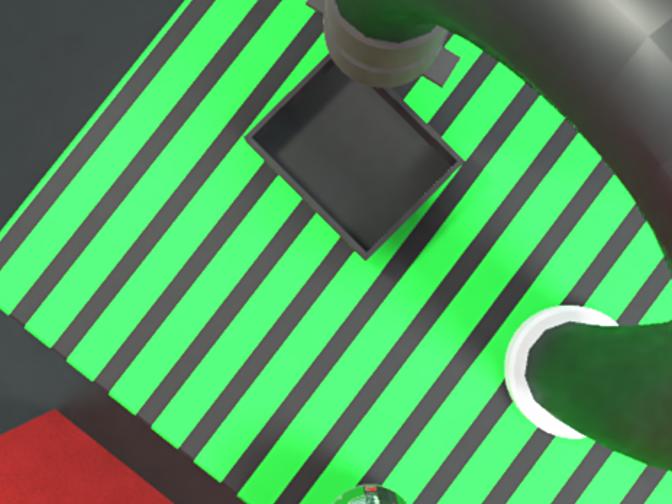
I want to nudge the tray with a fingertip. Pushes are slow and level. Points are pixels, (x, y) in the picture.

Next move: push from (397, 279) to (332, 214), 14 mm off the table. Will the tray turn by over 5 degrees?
Yes.
